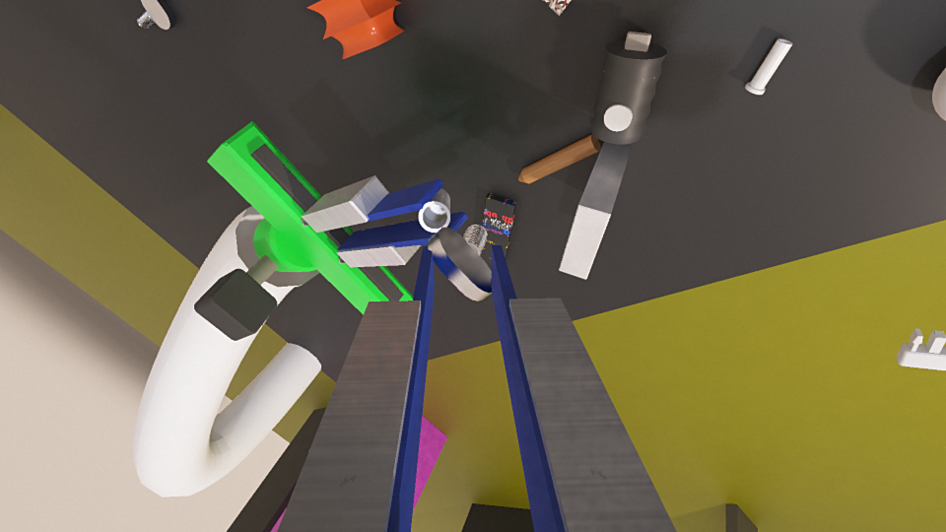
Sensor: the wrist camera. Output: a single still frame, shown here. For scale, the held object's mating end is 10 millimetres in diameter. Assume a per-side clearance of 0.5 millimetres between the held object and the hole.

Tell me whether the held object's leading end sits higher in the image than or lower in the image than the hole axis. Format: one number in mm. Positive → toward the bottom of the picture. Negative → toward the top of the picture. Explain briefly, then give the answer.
Tip at (476, 234), hole at (434, 217)
Gap along the axis ≈ 2.6 mm
Pushed straight in, it lands at (476, 233)
Its miss has a component of 16.4 px toward the bottom of the picture
Scale that way ≈ 2.21 px/mm
Offset = 16.4 / 2.21 = 7.4 mm
Answer: 7.4

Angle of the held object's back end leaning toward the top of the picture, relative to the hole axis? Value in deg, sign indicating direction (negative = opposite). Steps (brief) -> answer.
Tip at (476, 234)
30 mm back along its center line: (462, 262)
If it were straight, that would be at (481, 256)
The difference has a component of 6.5 px toward the bottom of the picture
At about 2.52 px/mm, that's 6.5 / 2.52 = 2.6 mm
Its back end leans asin(2.6 / 30) = 5° that way, so its tip points toward the top of the picture
Answer: -5

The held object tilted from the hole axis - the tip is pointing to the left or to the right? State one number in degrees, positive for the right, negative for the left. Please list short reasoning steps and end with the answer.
Tip at (476, 234)
30 mm back along its center line: (462, 262)
If it were straight, that would be at (481, 256)
The difference has a component of 18.3 px to the left
At about 2.66 px/mm, that's 18.3 / 2.66 = 6.9 mm
Its back end leans asin(6.9 / 30) = 13° that way, so its tip points to the right
Answer: 13

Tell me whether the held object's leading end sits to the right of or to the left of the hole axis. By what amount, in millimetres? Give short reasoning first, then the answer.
Tip at (476, 234), hole at (434, 217)
Gap along the axis ≈ 2.6 mm
Pushed straight in, it lands at (476, 233)
Its miss has a component of 41.4 px to the right
Scale that way ≈ 2.28 px/mm
Offset = 41.4 / 2.28 = 18.2 mm
Answer: 18.2 mm right
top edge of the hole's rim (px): (434, 204)
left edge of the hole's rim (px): (422, 217)
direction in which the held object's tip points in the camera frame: [0.19, -0.42, 0.89]
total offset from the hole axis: 19.7 mm
